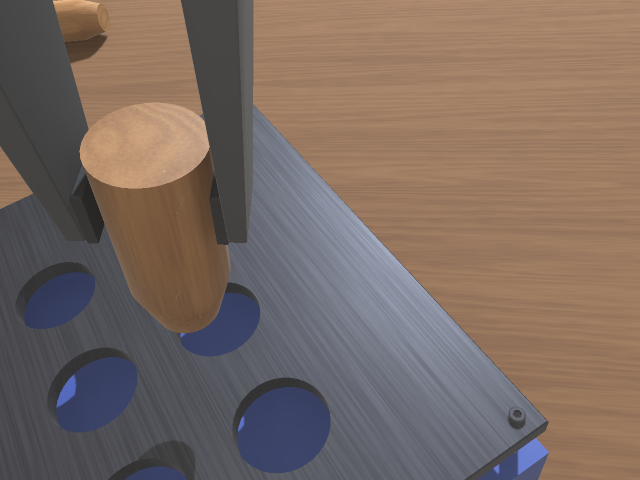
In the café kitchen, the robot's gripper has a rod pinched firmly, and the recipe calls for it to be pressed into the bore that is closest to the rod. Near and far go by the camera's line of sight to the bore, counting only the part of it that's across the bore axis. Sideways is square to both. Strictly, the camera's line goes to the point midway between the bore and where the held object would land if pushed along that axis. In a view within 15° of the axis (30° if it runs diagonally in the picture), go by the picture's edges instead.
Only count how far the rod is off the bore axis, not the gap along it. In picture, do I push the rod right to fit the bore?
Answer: Yes

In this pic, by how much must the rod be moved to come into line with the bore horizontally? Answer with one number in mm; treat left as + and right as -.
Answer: -5.7 mm

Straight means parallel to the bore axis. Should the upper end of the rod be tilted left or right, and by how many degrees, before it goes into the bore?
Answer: Left, 7 degrees

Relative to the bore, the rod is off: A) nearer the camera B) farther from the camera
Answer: A
